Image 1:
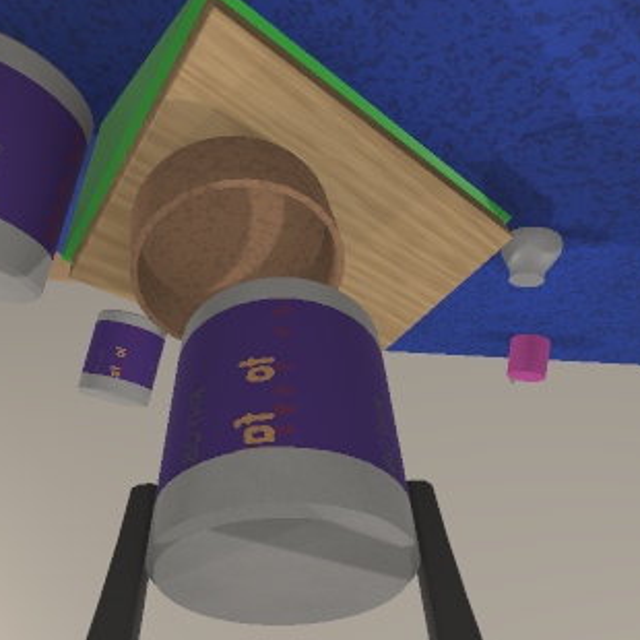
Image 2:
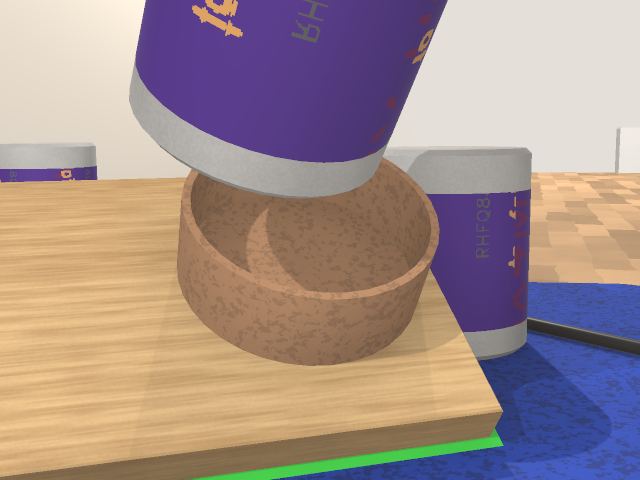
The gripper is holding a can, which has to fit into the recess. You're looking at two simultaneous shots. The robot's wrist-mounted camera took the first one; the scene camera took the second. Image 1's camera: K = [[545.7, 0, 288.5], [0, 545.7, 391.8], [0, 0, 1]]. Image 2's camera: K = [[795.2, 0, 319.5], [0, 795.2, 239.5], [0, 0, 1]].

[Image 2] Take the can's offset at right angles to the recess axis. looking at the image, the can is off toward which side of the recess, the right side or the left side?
the left side

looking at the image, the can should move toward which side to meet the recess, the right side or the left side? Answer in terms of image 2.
the right side

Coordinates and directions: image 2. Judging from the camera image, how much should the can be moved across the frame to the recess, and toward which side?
17.0 mm toward the right

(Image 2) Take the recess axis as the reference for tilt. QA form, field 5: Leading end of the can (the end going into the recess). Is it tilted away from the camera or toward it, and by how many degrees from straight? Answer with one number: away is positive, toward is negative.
-5°

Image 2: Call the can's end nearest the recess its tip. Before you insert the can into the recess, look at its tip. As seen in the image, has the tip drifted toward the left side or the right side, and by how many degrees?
The left side, 8 degrees

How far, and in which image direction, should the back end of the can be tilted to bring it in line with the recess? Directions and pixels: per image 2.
8° to the left

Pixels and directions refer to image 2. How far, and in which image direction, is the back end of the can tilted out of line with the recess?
8° to the right
